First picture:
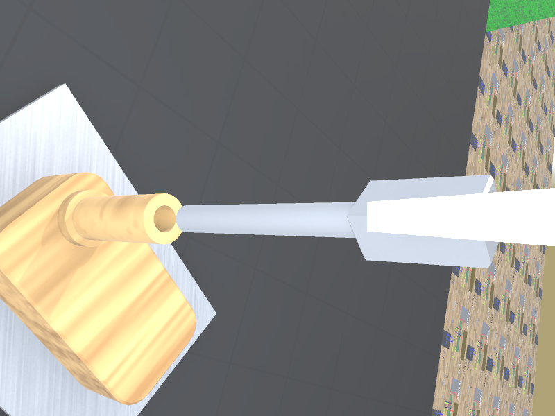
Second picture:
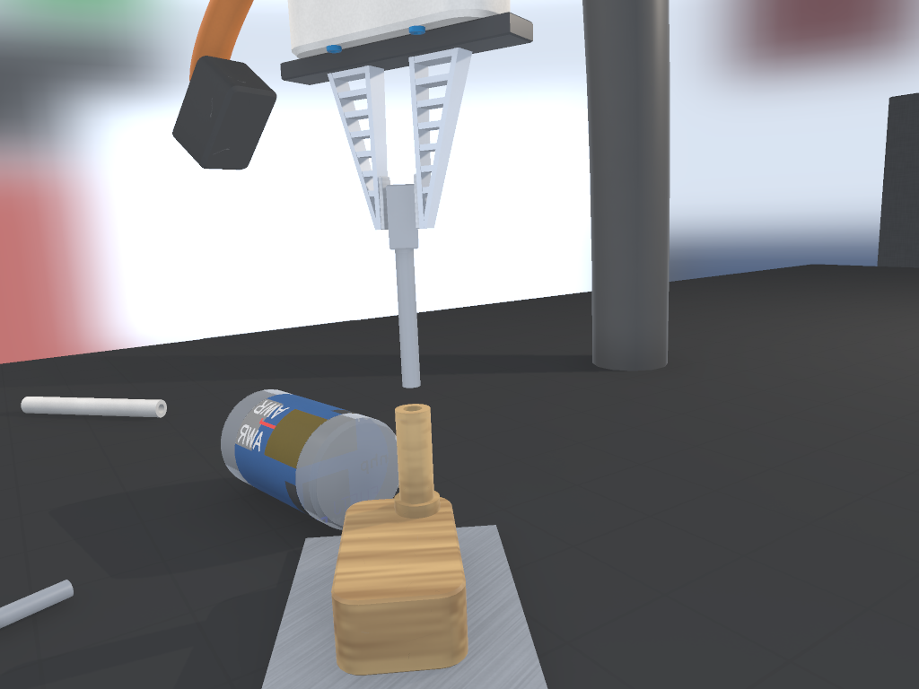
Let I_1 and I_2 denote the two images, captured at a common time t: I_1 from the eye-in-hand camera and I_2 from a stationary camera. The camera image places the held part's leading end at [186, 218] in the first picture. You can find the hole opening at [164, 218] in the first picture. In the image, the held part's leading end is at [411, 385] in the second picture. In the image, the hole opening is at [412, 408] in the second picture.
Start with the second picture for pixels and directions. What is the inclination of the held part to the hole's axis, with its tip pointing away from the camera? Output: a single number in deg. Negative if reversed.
-0.2

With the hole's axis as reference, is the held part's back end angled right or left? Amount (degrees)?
left, 0.3°

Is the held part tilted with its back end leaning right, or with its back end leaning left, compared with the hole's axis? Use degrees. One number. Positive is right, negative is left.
-0.3

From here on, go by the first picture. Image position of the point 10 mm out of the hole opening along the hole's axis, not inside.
[191, 219]

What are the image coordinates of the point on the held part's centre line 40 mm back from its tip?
[327, 219]

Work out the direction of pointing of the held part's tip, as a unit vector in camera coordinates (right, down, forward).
[-0.77, 0.01, 0.64]

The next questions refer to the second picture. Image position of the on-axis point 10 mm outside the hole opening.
[411, 381]

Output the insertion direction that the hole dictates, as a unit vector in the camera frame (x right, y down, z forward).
[0.04, 0.98, 0.18]

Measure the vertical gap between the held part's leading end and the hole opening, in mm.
8 mm

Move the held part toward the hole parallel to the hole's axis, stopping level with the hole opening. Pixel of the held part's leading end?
[412, 408]

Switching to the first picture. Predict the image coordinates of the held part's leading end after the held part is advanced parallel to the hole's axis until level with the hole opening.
[164, 218]
